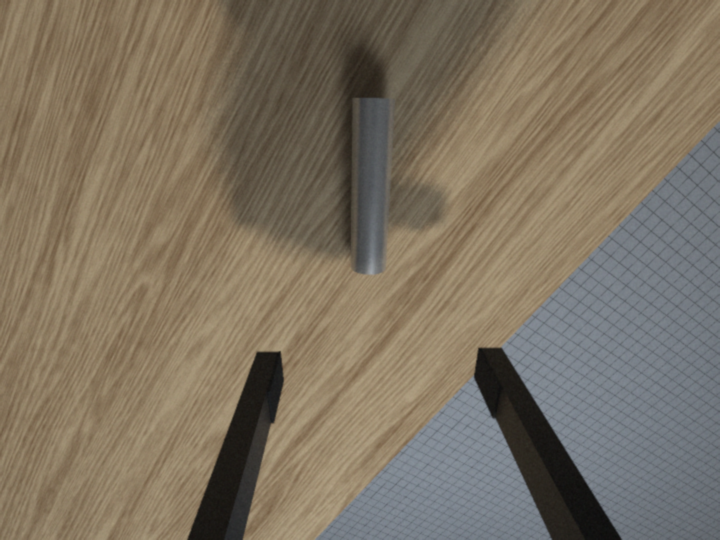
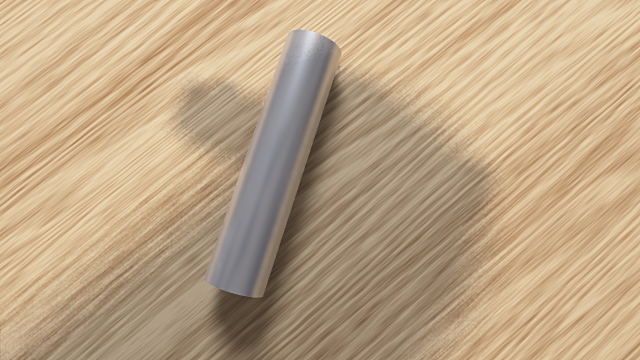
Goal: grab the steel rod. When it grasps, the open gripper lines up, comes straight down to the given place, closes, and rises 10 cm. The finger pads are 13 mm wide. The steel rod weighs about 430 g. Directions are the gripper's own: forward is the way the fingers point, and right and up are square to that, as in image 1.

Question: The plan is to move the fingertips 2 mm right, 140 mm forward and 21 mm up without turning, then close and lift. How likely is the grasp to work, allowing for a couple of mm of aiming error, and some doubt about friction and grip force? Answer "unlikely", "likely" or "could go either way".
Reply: likely

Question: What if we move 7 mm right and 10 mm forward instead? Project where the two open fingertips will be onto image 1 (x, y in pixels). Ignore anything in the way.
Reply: (305, 349) and (485, 346)

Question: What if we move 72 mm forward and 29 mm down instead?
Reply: (307, 325) and (430, 324)
